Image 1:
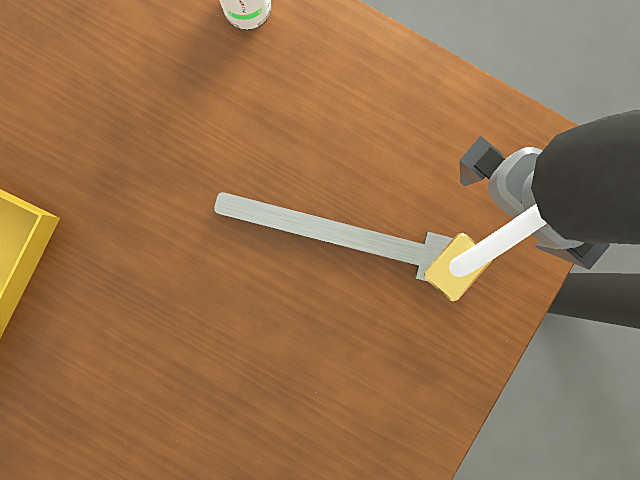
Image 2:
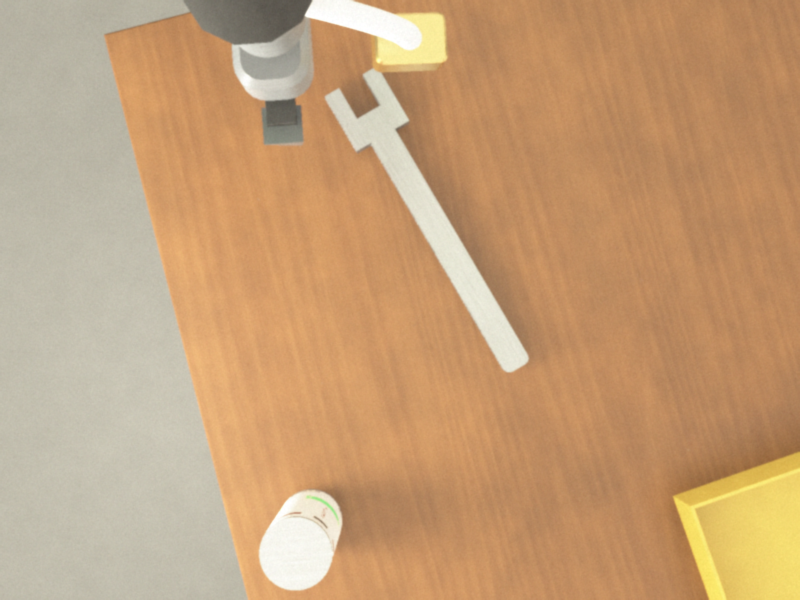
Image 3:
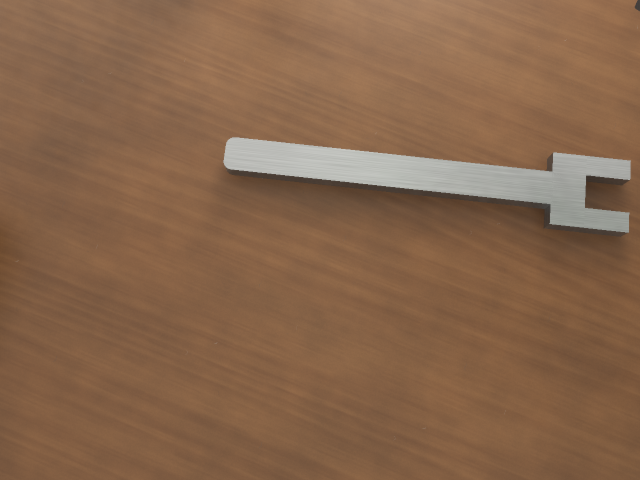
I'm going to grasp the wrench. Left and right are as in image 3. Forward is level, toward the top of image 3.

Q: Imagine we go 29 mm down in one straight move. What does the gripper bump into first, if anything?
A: Nothing
